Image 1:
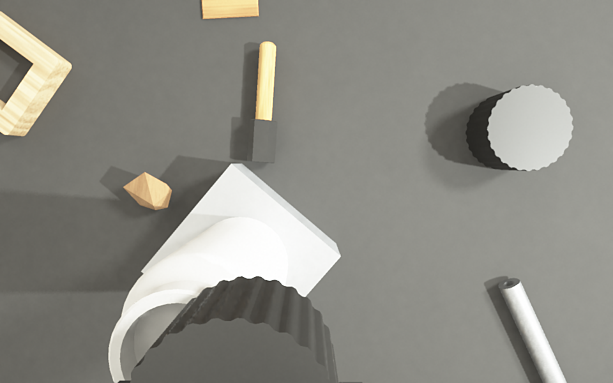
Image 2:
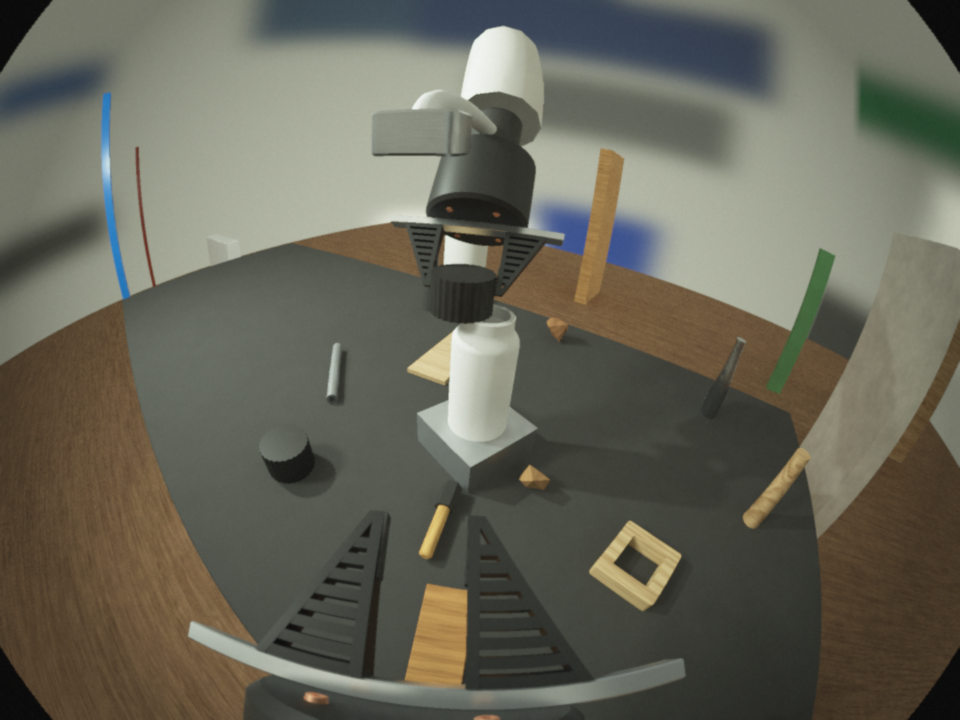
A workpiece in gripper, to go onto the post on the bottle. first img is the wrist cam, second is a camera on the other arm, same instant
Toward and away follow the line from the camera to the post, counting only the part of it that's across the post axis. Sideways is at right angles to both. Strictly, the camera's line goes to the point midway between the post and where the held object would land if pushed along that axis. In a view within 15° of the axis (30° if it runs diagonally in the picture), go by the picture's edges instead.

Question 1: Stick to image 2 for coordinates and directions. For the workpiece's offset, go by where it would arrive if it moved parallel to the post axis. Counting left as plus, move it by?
-20.5 mm
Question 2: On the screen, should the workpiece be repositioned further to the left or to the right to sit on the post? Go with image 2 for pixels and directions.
It should be repositioned further to the right.
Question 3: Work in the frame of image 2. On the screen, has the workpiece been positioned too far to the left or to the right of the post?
It has been positioned too far to the left.
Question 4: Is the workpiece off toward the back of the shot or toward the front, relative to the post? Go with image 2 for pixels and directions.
Toward the back
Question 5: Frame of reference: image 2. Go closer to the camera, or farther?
Closer.
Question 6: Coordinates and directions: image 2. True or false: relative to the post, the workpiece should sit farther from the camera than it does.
False
